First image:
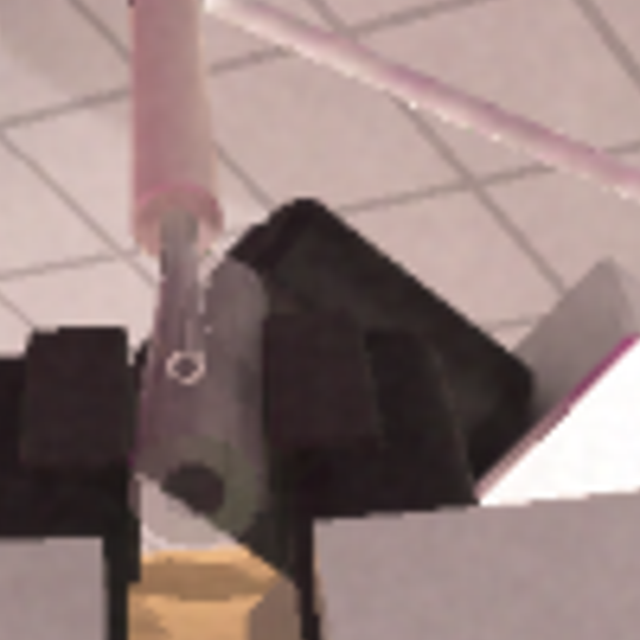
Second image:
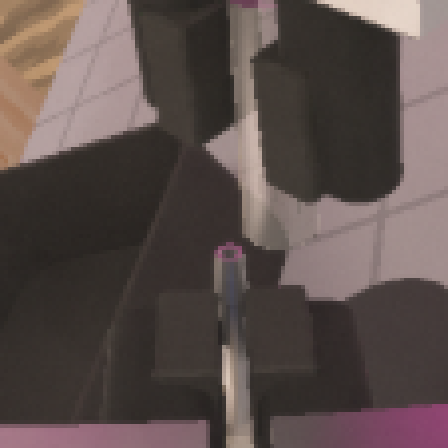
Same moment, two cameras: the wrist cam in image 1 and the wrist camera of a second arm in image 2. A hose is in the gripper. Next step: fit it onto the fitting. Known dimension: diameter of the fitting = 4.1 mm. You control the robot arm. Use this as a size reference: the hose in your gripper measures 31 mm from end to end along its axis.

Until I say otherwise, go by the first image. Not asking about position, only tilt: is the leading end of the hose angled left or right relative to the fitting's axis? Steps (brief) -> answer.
Leading end at (211, 302)
30 mm back along its center line: (194, 486)
If it were straight, that would be at (229, 500)
The difference has a component of 34.0 px left
At about 14.61 px/mm, that's 34.0 / 14.61 = 2.3 mm
Its tail end leans asin(2.3 / 30) = 4° that way, so its leading end points right
=> right
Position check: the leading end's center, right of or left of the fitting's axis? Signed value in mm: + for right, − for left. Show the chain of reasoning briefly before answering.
Leading end at (211, 302), fitting at (185, 366)
Gap along the axis ≈ 0.7 mm
Pushed straight on, it lands at (211, 298)
Its miss has a component of 30.2 px right
Scale that way ≈ 11.94 px/mm
Offset = 30.2 / 11.94 = 2.5 mm
=> 2.5
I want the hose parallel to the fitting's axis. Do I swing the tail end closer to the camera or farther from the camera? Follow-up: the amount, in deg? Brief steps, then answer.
Leading end at (211, 302)
30 mm back along its center line: (194, 486)
If it were straight, that would be at (229, 500)
The difference has a component of 16.0 px closer to the camera
At about 11.93 px/mm, that's 16.0 / 11.93 = 1.3 mm
Its tail end leans asin(1.3 / 30) = 2° that way, so its leading end points farther from the camera
=> 2 degrees farther
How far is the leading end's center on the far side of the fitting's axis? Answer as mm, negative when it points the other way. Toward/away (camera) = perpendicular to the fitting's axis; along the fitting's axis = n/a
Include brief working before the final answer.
The first image: leading end at (211, 302), fitting at (185, 366)
The second image: leading end at (281, 231), fitting at (229, 252)
Let g be the gap along the axis, d the offset away from the first image's camera, and s the offset to the right in the first image
s ≈ 2.5 mm
In the first image it looks -5.3 mm out along the axis: 0.49 g + 0.87 d - 0.01 s = -5.3
In the second image it looks 2.2 mm out along the axis: 0.79 g - 0.42 d - 0.44 s = 2.2
Solving: g = 0.7 mm, d = -6.5 mm
=> -6.5
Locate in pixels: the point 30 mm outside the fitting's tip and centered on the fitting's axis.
(198, 572)
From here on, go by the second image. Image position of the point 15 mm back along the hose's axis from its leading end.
(275, 121)
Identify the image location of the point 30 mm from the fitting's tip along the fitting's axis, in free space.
(217, 28)
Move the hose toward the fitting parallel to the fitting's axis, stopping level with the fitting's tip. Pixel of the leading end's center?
(281, 236)
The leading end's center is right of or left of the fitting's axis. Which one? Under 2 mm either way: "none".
right
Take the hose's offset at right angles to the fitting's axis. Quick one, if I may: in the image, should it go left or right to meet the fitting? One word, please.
left
